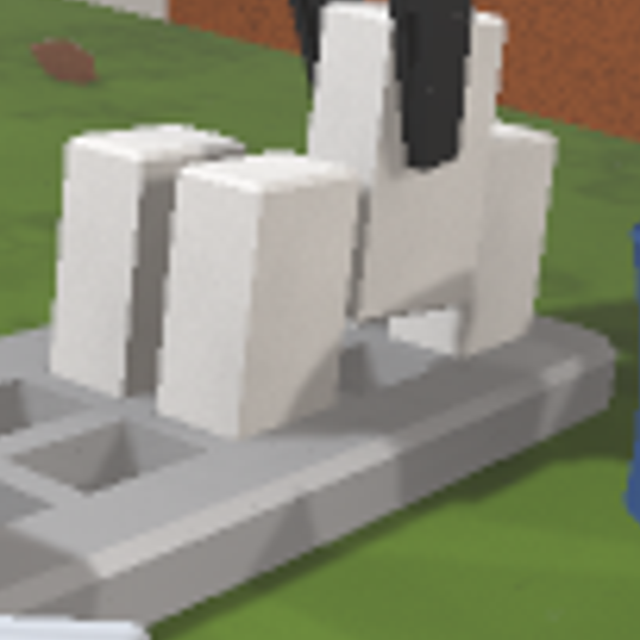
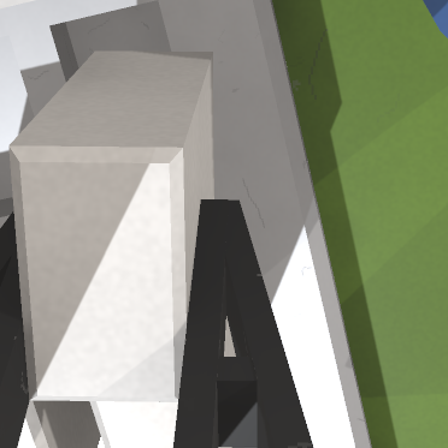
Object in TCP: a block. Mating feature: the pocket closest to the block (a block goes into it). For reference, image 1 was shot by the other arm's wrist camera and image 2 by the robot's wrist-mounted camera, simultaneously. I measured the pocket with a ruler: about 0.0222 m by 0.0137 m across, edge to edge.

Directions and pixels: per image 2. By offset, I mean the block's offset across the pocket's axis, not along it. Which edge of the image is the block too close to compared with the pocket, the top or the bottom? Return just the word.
bottom

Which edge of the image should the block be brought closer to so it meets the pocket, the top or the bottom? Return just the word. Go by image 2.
top

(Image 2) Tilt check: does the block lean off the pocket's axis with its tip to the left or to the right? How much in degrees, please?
0°

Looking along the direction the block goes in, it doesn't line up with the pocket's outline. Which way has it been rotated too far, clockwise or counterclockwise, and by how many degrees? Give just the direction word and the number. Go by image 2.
clockwise 13

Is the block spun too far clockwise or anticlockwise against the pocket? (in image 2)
clockwise

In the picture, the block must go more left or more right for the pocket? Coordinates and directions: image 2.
More left

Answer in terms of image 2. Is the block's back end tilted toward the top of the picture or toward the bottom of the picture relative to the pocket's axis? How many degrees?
0°
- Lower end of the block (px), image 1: (382, 303)
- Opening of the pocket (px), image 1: (363, 367)
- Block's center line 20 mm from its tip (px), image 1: (398, 164)
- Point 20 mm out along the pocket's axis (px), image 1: (379, 233)
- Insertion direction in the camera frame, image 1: [-0.13, 0.97, 0.19]
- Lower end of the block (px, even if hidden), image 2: (157, 143)
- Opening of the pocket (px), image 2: (127, 101)
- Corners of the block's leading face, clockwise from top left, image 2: (105, 57), (204, 58), (206, 224), (113, 223)
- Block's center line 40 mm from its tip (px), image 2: (103, 276)
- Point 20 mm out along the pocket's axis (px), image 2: (103, 141)
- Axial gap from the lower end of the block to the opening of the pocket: 11.3 mm
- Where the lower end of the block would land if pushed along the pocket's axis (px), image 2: (166, 120)
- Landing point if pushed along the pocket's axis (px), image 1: (373, 380)

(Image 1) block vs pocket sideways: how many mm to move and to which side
1.7 mm, left

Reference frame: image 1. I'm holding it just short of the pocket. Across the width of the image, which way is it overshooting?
To the right.
